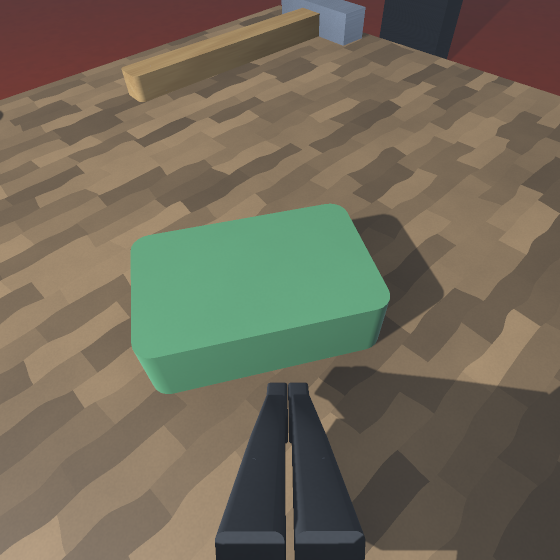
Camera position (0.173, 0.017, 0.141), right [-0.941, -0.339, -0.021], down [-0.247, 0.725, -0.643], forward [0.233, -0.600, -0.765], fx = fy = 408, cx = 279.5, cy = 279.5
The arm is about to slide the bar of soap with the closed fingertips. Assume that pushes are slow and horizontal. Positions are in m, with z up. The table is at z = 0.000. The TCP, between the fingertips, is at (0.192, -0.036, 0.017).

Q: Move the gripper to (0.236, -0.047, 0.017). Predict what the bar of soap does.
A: It slides, and turns clockwise by about 20° (seen from above).
